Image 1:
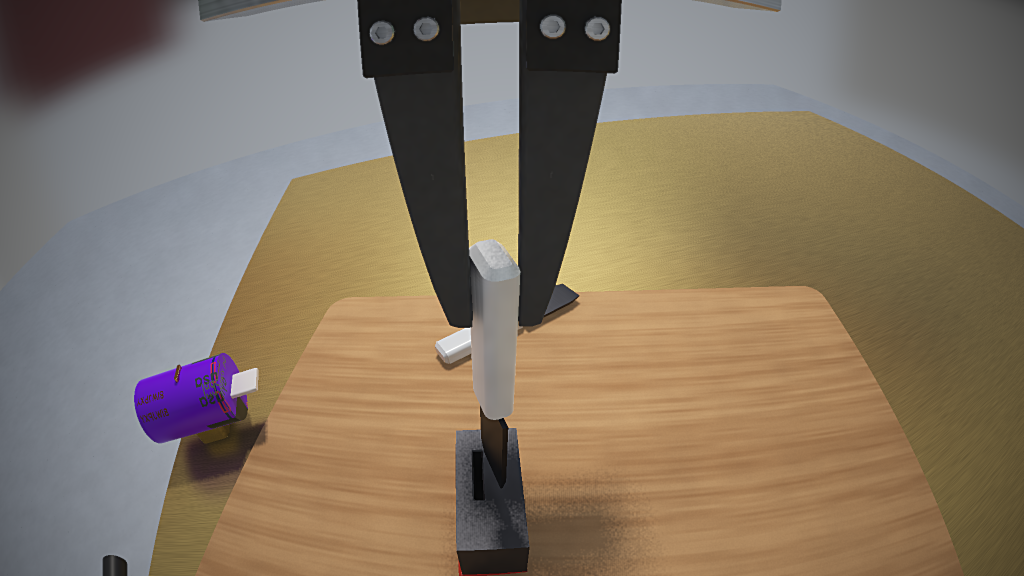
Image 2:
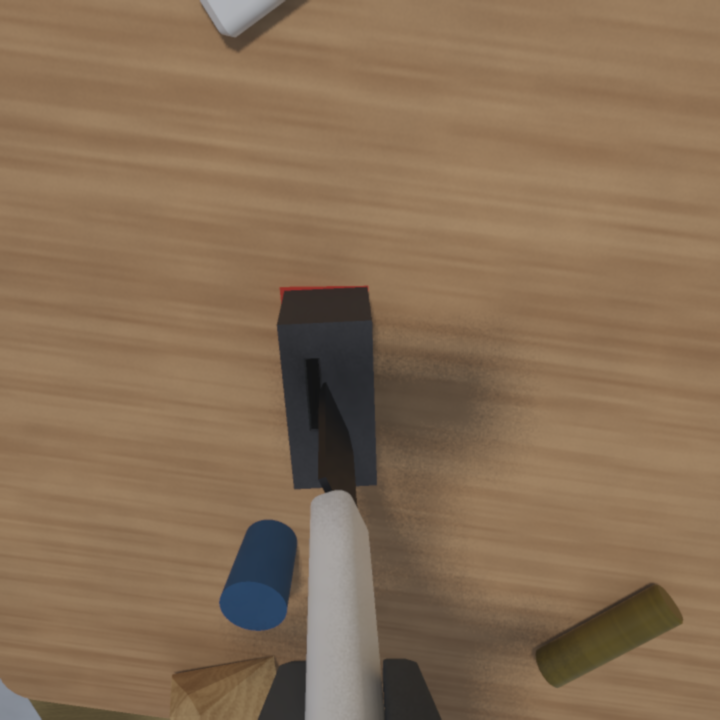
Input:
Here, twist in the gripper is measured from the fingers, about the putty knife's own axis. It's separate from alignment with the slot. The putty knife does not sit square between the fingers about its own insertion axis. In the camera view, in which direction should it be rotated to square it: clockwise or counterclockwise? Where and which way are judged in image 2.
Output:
Clockwise

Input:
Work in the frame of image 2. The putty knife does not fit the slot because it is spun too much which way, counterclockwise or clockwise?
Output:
counterclockwise

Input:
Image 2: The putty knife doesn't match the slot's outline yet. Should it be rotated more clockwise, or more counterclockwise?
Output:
It should be rotated more clockwise.

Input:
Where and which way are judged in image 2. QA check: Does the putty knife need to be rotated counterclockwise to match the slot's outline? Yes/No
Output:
No

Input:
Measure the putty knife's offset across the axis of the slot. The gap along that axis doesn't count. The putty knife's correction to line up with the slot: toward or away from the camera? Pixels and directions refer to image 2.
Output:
Toward

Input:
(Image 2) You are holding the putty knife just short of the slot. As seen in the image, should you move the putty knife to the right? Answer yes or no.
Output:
No

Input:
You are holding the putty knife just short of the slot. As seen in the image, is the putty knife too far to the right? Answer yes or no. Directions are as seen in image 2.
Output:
Yes

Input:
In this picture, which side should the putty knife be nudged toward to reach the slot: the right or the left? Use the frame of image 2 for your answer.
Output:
It should be nudged toward the left.

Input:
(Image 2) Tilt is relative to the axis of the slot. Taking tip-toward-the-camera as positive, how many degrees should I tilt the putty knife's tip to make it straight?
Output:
-2 degrees

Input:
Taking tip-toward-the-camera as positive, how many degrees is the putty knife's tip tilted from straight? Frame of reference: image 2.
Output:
2 degrees

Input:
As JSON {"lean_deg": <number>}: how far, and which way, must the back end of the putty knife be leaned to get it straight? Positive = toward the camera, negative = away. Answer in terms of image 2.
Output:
{"lean_deg": 2}
